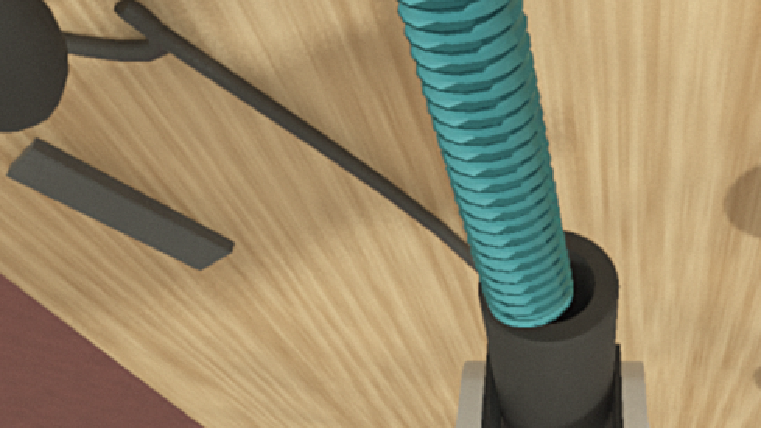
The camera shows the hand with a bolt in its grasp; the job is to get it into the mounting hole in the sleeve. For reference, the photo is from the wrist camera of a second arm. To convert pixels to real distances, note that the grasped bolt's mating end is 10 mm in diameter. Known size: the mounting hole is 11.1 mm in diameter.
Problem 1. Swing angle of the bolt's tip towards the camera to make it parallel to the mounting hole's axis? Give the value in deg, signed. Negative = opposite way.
-9
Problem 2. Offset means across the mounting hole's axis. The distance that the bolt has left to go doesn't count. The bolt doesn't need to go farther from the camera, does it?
Yes, it does.
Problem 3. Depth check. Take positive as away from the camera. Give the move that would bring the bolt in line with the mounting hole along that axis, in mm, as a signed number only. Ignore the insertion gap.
+3.5
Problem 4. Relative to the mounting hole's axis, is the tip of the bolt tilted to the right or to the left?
Right
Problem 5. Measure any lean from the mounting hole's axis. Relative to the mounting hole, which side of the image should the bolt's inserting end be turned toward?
Left
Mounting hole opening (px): [548, 283]
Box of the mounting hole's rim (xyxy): [501, 246, 595, 323]
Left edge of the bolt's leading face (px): [488, 301]
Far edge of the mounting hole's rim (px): [545, 245]
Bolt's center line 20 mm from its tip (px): [495, 148]
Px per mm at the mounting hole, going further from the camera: 7.1
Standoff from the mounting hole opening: 3.1 mm
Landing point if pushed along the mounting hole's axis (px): [531, 310]
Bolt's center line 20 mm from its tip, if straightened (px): [518, 169]
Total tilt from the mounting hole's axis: 10°
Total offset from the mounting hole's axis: 4.1 mm
